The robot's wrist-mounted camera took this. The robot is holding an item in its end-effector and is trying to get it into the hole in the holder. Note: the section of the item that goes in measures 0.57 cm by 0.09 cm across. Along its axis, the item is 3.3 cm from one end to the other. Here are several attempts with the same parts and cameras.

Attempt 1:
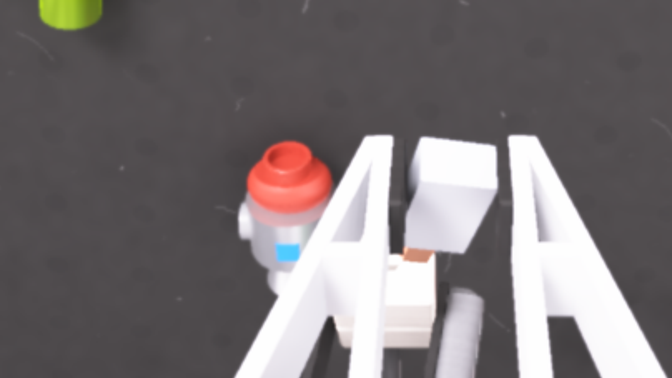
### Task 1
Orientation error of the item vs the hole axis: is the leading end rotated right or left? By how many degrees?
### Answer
13.8° left
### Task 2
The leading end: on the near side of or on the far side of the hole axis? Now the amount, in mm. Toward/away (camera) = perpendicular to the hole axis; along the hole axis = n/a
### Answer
4.5 mm to the near side
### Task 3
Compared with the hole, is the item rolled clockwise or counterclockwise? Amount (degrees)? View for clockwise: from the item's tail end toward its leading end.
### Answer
0.0°

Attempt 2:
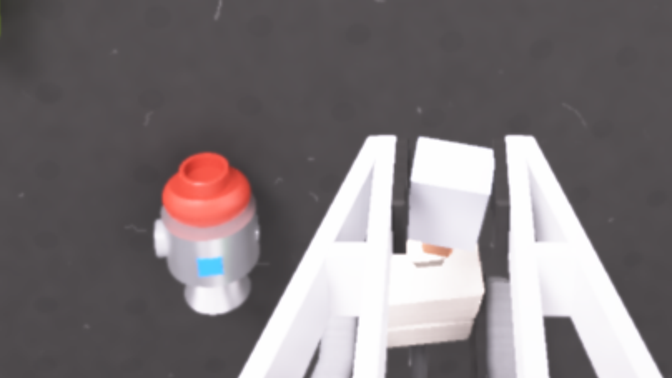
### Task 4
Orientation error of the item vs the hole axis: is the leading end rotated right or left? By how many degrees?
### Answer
0.0°
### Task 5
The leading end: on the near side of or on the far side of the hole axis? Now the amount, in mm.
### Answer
2.4 mm to the near side
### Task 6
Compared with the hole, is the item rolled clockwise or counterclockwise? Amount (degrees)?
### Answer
16.0° clockwise

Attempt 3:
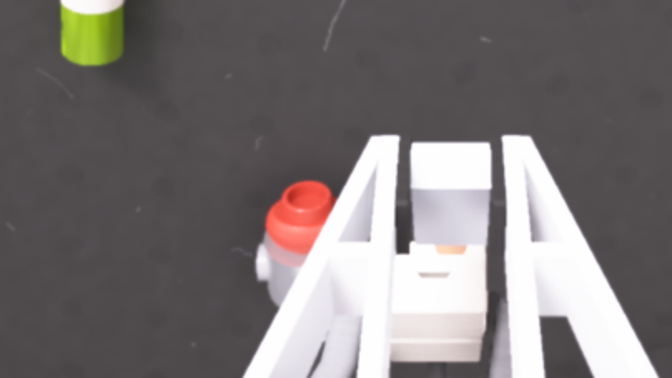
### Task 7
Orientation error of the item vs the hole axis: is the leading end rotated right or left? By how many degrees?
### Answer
0.0°
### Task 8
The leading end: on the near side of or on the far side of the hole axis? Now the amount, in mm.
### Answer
0.4 mm to the near side
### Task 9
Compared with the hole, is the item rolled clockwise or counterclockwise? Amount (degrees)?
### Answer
0.0°
